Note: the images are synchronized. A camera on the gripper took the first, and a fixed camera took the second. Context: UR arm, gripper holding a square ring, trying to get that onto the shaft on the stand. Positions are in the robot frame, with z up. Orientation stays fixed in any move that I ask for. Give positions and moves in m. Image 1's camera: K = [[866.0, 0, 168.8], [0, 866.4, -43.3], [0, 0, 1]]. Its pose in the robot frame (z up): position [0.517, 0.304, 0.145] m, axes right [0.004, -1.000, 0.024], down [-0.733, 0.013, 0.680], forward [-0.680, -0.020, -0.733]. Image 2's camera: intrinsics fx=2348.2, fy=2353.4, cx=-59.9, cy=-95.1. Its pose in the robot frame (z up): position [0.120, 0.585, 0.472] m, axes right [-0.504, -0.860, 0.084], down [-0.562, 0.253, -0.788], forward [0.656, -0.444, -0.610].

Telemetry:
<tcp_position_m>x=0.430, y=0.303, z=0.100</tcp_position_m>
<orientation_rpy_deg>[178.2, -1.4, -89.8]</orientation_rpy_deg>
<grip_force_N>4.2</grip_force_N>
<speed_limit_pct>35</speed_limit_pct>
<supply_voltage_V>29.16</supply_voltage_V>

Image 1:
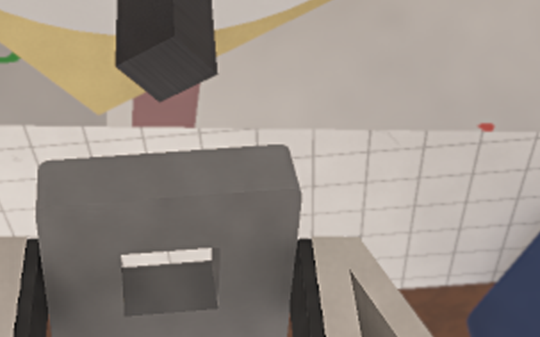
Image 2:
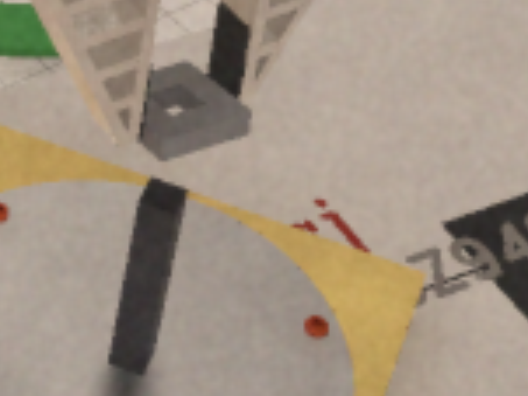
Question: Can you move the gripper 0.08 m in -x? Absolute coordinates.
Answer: x=0.350, y=0.303, z=0.100

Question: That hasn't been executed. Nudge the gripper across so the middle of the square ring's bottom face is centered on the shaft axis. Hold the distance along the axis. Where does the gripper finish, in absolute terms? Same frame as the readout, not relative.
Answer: x=0.429, y=0.302, z=0.100
